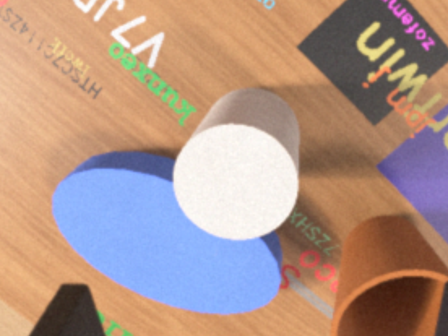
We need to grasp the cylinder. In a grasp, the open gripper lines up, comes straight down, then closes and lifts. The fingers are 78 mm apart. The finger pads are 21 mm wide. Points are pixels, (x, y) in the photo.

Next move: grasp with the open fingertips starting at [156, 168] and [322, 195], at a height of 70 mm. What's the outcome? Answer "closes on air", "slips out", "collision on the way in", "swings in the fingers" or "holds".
holds
